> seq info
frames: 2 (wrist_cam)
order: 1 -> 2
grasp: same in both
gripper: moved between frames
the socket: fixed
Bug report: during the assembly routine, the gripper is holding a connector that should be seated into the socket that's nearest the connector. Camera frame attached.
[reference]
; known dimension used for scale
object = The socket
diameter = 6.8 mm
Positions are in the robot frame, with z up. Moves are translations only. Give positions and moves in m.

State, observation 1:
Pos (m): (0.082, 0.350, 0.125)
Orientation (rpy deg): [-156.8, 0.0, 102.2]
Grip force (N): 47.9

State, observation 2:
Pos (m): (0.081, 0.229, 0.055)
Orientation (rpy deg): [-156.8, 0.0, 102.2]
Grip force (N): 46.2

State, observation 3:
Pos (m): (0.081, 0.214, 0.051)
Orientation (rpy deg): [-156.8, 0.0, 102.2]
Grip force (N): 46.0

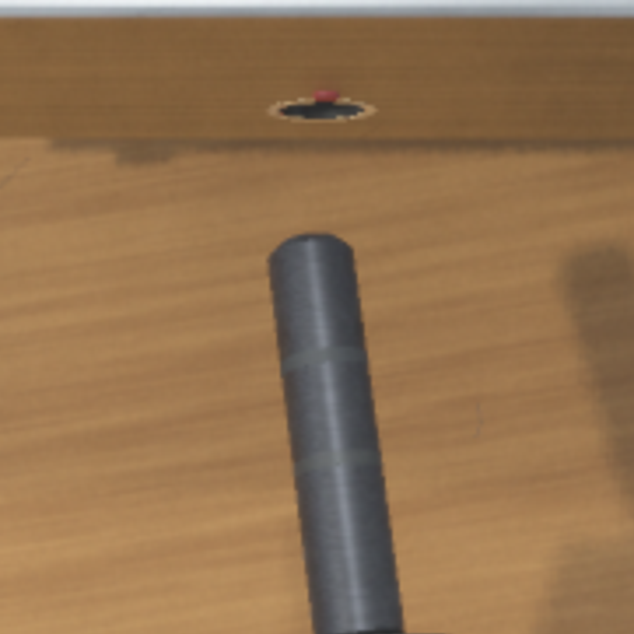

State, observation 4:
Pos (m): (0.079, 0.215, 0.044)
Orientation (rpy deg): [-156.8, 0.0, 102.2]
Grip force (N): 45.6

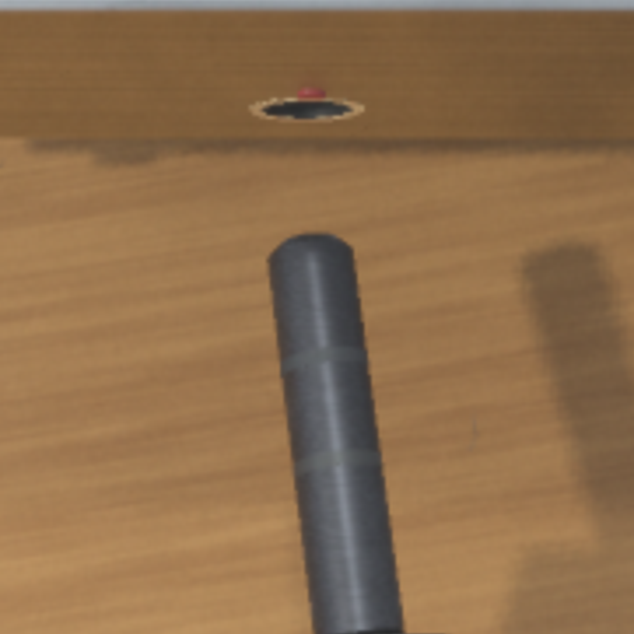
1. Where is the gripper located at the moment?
(0.079, 0.215, 0.044)
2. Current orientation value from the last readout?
[-156.8, 0.0, 102.2]
